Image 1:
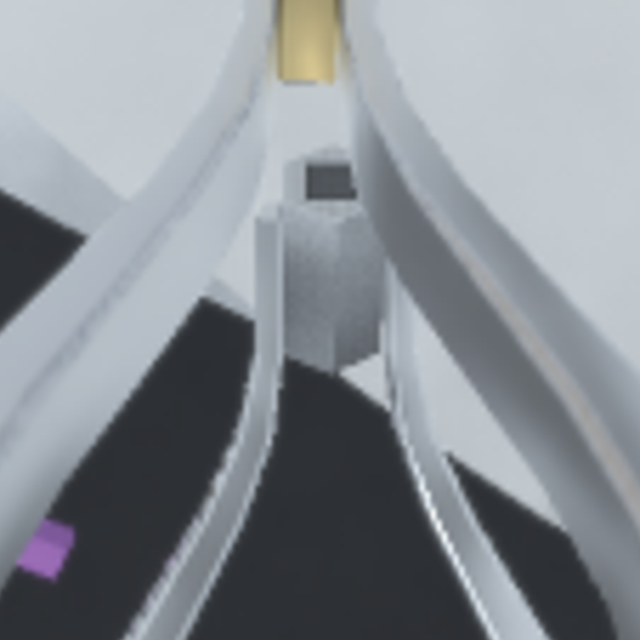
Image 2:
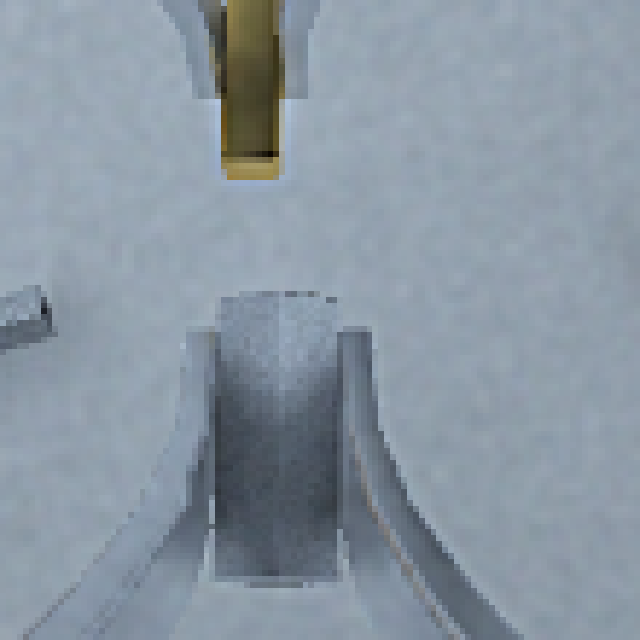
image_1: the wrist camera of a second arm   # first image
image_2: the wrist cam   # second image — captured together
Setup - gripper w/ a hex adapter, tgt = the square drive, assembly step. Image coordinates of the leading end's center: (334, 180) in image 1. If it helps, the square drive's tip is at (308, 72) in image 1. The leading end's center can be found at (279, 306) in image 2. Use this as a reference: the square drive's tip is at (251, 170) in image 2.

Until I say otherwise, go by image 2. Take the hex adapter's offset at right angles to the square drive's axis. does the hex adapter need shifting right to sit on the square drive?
no

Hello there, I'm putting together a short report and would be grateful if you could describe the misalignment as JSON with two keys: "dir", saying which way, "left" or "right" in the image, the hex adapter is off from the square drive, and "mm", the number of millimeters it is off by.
{"dir": "right", "mm": 3}

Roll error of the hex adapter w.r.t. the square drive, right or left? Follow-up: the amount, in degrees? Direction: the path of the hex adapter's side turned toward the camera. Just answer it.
right, 1°

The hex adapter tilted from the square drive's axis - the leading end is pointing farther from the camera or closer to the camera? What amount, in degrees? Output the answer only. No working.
closer, 5°

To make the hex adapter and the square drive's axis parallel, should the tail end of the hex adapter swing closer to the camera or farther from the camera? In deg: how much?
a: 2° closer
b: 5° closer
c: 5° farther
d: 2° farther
b

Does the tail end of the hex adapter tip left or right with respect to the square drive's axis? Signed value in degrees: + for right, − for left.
0

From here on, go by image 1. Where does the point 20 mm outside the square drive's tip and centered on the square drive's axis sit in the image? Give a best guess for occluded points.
(306, 211)

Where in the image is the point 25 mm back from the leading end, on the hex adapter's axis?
(331, 319)

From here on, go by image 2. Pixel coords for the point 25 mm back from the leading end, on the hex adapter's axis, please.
(276, 550)

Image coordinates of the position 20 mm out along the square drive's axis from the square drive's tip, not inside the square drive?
(247, 349)

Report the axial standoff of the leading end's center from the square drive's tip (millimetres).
15 mm

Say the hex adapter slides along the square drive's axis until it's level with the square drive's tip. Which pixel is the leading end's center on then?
(280, 170)

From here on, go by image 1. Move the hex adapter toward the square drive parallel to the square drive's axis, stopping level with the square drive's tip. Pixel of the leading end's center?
(336, 71)
